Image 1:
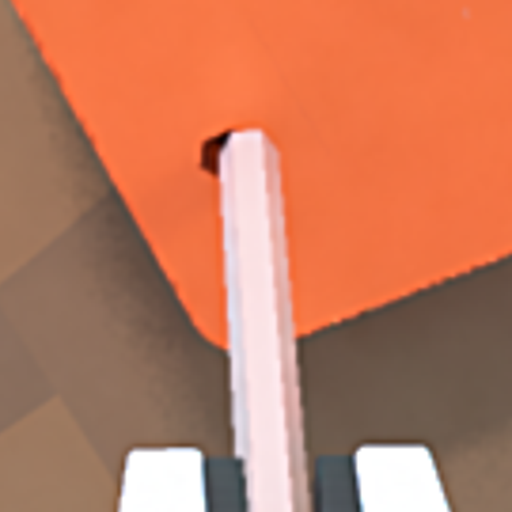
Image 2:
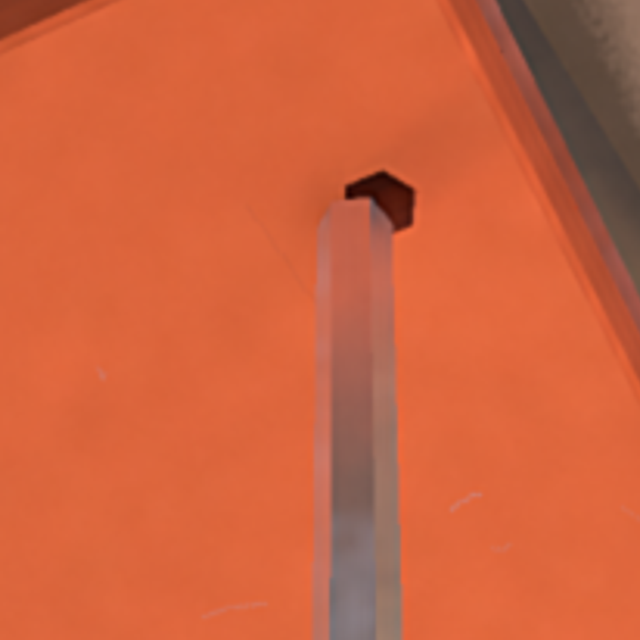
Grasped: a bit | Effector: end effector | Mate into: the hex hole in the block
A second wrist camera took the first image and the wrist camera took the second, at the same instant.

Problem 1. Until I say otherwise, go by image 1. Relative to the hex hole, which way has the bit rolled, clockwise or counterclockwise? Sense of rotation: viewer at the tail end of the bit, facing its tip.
clockwise
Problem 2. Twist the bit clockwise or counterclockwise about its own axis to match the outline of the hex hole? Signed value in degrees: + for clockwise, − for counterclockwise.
-19.6
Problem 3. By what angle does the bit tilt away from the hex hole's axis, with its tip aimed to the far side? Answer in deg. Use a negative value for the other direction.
3.8
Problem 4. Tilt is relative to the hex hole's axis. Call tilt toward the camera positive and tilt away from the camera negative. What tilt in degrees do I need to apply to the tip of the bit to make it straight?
+3.8°
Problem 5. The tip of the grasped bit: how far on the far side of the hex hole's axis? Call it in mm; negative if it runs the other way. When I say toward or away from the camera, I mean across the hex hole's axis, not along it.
-0.6
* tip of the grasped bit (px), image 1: (248, 152)
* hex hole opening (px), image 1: (228, 156)
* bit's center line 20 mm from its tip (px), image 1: (258, 295)
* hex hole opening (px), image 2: (379, 205)
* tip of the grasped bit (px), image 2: (354, 223)
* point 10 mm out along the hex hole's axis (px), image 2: (378, 309)
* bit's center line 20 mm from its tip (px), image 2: (356, 467)
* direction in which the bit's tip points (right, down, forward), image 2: [-0.02, -0.71, 0.70]
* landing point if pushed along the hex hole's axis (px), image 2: (354, 216)
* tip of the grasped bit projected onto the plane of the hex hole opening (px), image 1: (248, 147)
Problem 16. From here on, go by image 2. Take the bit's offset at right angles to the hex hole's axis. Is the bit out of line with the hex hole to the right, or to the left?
left
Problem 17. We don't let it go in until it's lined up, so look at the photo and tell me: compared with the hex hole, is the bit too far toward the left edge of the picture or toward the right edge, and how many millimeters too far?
Toward the left edge, 1.4 mm
